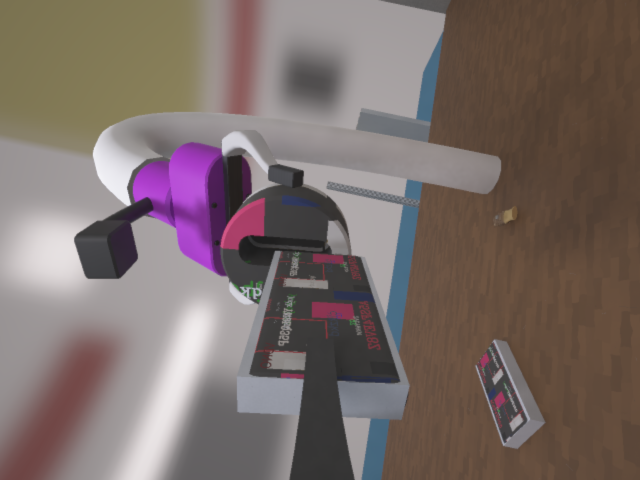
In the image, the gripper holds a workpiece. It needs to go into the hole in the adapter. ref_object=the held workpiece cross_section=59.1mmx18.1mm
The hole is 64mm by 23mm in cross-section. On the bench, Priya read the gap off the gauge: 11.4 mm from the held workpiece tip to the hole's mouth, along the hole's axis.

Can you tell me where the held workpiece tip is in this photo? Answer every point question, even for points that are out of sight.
[320, 265]
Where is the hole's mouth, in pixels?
[285, 252]
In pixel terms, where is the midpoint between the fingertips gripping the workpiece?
[317, 370]
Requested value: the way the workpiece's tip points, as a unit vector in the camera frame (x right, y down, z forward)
[-0.01, -0.36, 0.93]
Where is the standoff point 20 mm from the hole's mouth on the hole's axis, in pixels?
[281, 267]
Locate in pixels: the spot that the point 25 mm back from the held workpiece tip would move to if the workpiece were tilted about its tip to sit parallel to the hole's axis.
[319, 286]
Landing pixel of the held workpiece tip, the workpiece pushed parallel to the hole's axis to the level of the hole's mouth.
[320, 256]
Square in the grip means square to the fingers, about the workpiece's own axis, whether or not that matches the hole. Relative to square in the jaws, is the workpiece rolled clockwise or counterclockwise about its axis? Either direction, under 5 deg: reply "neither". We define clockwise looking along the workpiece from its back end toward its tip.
neither
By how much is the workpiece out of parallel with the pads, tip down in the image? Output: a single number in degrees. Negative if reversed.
-2.4
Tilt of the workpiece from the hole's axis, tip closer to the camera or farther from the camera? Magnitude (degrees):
4.4 deg farther
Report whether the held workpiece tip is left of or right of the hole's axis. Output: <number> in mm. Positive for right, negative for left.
24
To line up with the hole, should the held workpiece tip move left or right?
Left
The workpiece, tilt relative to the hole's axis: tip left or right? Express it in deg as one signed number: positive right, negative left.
-0.9
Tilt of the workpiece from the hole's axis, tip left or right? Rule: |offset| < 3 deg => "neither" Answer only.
neither
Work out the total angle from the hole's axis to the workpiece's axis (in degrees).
4.5
